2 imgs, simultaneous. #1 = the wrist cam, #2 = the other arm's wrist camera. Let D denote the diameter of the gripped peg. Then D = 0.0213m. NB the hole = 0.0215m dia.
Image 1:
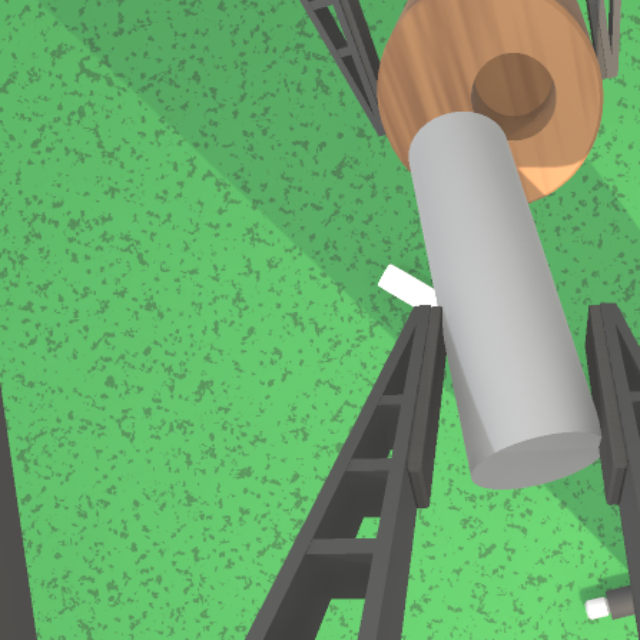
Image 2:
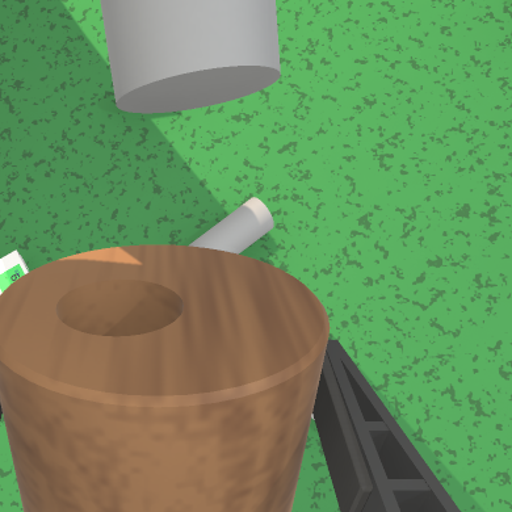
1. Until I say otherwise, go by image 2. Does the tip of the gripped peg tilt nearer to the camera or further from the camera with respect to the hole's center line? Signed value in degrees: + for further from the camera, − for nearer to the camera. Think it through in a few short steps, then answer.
If it were straight, the gripped peg would be seen about 84° from end-on
It's seen about 101° from end-on
Its rear end leans 101 - 84 = 17° further from the camera, so its tip points nearer to the camera
Final answer: -17
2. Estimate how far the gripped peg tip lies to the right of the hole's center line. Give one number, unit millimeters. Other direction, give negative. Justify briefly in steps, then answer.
Tip at [196, 92], hole at [120, 305]
Gap along the axis ≈ 31.7 mm
Pushed straight in, it lands at [188, 312]
Its miss has a component of 68.5 px to the right
Scale that way ≈ 6.0 px/mm
Offset = 68.5 / 6.0 = 11.4 mm
Final answer: 11.4
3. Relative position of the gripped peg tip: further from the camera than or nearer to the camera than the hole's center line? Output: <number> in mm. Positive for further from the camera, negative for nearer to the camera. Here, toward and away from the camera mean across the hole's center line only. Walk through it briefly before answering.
Image 2: tip at [196, 92], hole at [120, 305]
Image 1: tip at [459, 155], hole at [513, 99]
Let g be the gap along the axis, d the offset away from image 2's camera, and s the offset to the right in image 2
s ≈ 11.4 mm
In image 2 it looks 26.9 mm out along the axis: 0.9 g + 0.44 d - 0.03 s = 26.9
In image 1 it looks 10.9 mm out along the axis: 0.34 g + 0.91 d + 0.22 s = 10.9
Solving: g = 31.5 mm, d = -2.6 mm
Final answer: -2.6
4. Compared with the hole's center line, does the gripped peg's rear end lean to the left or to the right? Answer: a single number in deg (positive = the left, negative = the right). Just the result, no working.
8
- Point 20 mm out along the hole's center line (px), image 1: [514, 132]
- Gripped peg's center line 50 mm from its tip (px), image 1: [510, 352]
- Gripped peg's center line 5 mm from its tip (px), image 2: [192, 48]
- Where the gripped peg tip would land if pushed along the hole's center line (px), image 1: [467, 99]
